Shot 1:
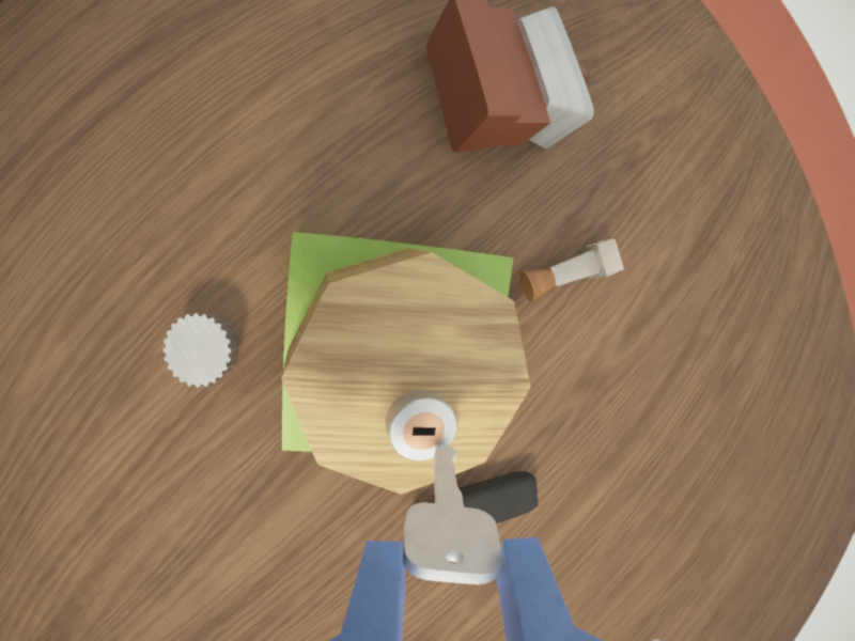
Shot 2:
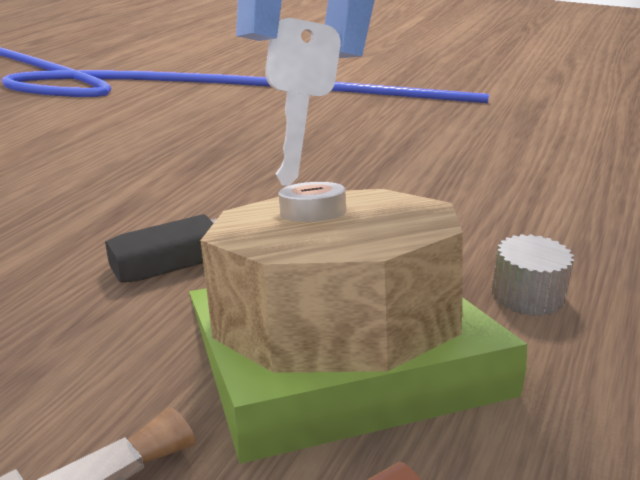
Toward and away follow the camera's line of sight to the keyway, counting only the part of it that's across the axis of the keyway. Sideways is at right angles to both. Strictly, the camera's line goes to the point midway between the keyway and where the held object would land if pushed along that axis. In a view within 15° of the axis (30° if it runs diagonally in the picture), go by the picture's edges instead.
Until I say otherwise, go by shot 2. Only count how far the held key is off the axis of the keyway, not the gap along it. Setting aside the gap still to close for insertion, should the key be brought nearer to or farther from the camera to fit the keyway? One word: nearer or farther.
nearer

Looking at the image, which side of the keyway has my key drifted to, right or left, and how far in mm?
Left, 8.2 mm

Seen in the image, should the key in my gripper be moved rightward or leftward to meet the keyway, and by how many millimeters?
Rightward, 8.2 mm

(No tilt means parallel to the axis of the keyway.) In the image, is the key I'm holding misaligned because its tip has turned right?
No

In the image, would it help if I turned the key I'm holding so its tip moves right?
Yes

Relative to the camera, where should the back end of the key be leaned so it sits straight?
Toward the camera
